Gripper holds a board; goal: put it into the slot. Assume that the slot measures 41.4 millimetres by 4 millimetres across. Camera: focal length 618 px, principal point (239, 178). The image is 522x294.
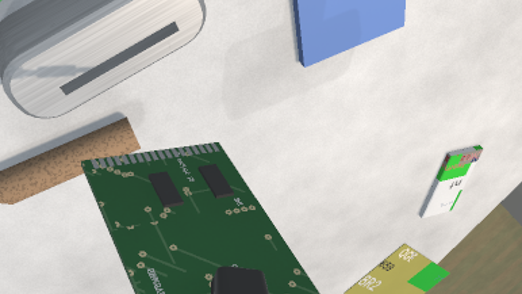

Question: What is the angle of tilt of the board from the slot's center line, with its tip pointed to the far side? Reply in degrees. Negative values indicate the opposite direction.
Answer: 0.5
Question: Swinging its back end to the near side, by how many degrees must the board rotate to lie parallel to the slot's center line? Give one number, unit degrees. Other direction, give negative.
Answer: -0.5
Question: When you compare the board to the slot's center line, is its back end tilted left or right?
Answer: right
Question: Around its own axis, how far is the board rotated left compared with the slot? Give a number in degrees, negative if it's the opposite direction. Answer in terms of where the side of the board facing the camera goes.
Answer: -32.6
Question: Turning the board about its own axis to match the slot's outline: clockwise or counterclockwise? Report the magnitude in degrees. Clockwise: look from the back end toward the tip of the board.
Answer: counterclockwise, 32.6°
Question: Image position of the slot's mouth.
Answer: (119, 58)
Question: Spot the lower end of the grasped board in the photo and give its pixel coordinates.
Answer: (152, 152)
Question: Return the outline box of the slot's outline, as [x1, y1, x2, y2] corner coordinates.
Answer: [59, 21, 179, 95]
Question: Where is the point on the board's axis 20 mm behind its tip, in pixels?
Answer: (180, 202)
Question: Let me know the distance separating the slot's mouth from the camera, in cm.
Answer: 20.1 cm
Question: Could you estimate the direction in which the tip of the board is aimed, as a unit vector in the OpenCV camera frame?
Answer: [-0.43, -0.65, 0.63]
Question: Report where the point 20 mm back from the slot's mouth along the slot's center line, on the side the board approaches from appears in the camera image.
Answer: (138, 96)
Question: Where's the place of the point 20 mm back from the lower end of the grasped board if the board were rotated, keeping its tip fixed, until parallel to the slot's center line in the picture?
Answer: (177, 204)
